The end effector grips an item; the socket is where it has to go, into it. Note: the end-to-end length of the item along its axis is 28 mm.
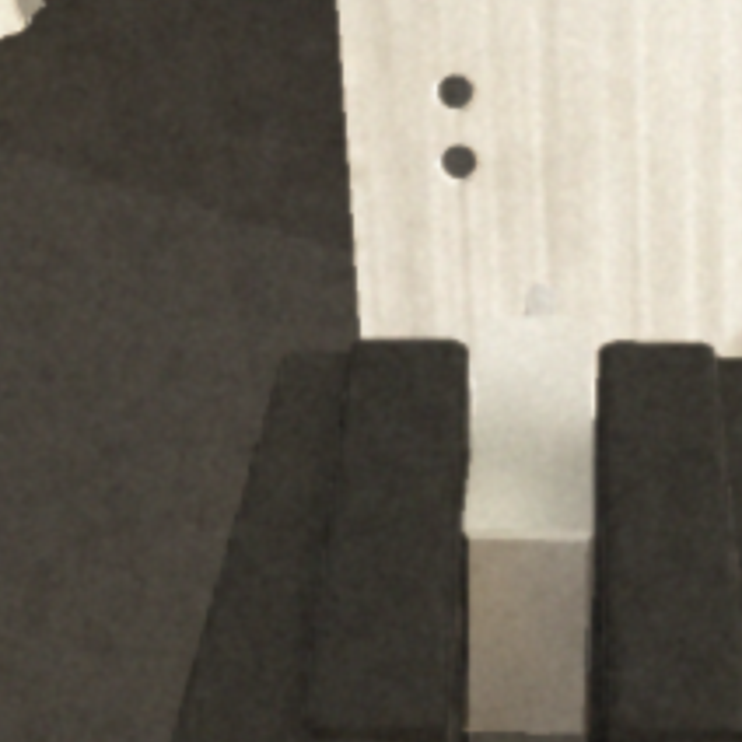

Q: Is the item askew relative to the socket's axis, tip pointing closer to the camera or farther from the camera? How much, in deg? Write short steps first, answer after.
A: Tip at [540, 334]
20 mm back along its center line: [531, 531]
If it were straight, that would be at [549, 530]
The difference has a component of 1.1 px farther from the camera
At about 16.91 px/mm, that's 1.1 / 16.91 = 0.1 mm
Its tail end leans asin(0.1 / 20) = 0° that way
=> 0°

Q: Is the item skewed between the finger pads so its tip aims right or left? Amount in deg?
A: right, 1°

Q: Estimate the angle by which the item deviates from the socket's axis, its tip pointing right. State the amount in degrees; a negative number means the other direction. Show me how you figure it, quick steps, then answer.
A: Tip at [540, 334]
20 mm back along its center line: [531, 531]
If it were straight, that would be at [549, 530]
The difference has a component of 17.7 px left
At about 19.36 px/mm, that's 17.7 / 19.36 = 0.9 mm
Its tail end leans asin(0.9 / 20) = 3° that way, so its tip points right
=> 3

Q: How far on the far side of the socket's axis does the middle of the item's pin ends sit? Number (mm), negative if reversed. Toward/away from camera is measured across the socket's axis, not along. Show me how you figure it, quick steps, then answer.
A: Tip at [540, 334], socket at [456, 128]
Gap along the axis ≈ 9.3 mm
Pushed straight in, it lands at [537, 265]
Its miss has a component of 136.8 px farther from the camera
Scale that way ≈ 13.57 px/mm
Offset = 136.8 / 13.57 = 10.1 mm
=> 10.1

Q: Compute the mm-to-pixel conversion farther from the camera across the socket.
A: 13.9

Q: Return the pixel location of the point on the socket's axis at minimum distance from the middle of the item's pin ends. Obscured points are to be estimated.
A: [452, 187]
